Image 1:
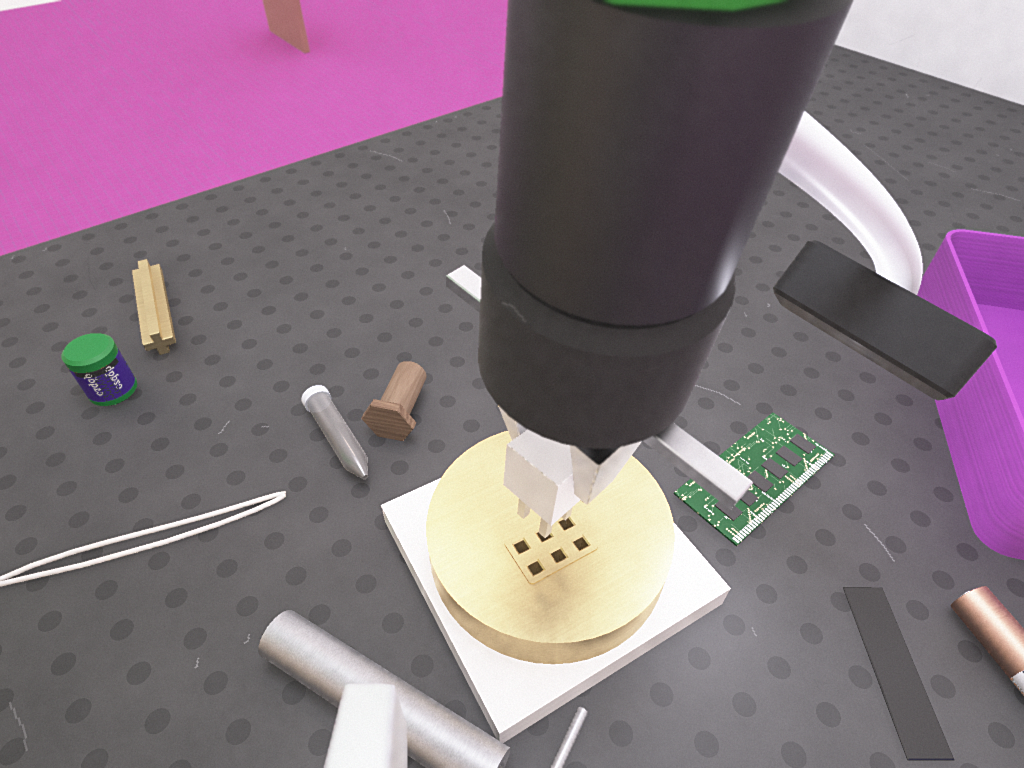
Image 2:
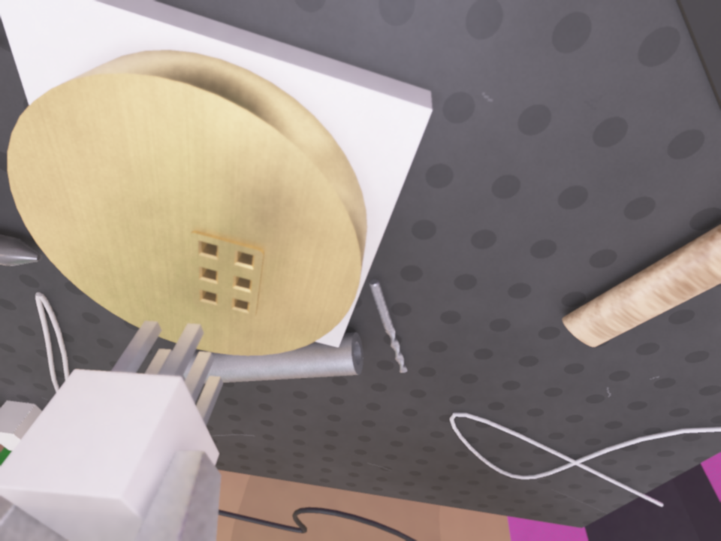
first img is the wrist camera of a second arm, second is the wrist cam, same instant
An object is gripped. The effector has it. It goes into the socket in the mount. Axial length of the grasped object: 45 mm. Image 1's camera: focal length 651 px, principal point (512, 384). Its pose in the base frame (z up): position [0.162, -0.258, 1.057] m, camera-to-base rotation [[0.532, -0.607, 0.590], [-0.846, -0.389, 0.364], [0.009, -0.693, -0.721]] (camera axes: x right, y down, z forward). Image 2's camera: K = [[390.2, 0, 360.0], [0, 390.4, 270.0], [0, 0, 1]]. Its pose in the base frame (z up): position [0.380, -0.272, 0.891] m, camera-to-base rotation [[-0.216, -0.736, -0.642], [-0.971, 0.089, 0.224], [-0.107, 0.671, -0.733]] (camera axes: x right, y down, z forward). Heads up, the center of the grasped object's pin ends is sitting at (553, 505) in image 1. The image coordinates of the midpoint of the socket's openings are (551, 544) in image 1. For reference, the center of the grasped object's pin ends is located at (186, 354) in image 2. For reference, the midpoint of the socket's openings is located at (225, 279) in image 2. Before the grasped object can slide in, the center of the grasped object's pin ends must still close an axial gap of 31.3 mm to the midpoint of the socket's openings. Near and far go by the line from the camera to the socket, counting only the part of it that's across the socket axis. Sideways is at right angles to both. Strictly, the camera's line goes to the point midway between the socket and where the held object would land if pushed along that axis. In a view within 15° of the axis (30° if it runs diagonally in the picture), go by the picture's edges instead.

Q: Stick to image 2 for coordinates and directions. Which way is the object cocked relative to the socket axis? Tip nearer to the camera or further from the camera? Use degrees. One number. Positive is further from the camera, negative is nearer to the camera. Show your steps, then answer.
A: If it were straight, the object would be seen about 61° from end-on
It's seen about 58° from end-on
Its back end leans 61 - 58 = 3° nearer to the camera, so its tip points further from the camera
Final answer: 3
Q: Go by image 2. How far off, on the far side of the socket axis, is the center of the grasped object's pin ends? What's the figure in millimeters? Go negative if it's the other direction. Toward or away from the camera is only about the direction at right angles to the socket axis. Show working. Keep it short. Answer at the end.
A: Image 2: tip at (186, 354), socket at (225, 279)
Image 1: tip at (553, 505), socket at (551, 544)
Let g be the gap along the axis, d the offset away from image 2's camera, and s the offset to the right in image 2
s ≈ 0.1 mm
In image 2 it looks 24.3 mm out along the axis: 0.77 g + 0.64 d = 24.3
In image 1 it looks -0.5 mm across the axis (right is positive): -0.93 d + 0.37 s = -0.5
Solving: g = 31.1 mm, d = 0.6 mm
Final answer: 0.6
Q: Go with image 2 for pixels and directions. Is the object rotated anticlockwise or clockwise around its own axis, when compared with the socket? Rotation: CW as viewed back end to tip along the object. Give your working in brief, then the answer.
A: Across its tip, its midline runs from (161, 352) to (212, 356)
Matched to the socket, that would run from (159, 348) to (213, 360)
So it's rolled about 15° anticlockwise
Final answer: Anticlockwise
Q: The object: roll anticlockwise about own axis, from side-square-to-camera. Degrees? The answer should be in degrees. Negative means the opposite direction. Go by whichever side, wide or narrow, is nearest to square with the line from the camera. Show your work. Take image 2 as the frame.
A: Across its tip, its midline runs from (161, 352) to (212, 356)
Square to the camera, that would run from (160, 344) to (212, 364)
So it's rolled about 31° anticlockwise
Final answer: 31
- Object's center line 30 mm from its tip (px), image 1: (562, 461)
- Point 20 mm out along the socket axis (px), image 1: (553, 520)
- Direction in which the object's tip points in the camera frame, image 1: [-0.06, 0.70, 0.71]
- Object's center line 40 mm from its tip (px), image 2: (109, 503)
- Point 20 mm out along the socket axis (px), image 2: (202, 323)
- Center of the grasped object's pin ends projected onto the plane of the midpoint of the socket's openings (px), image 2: (225, 280)
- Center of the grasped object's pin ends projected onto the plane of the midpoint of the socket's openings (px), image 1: (549, 544)
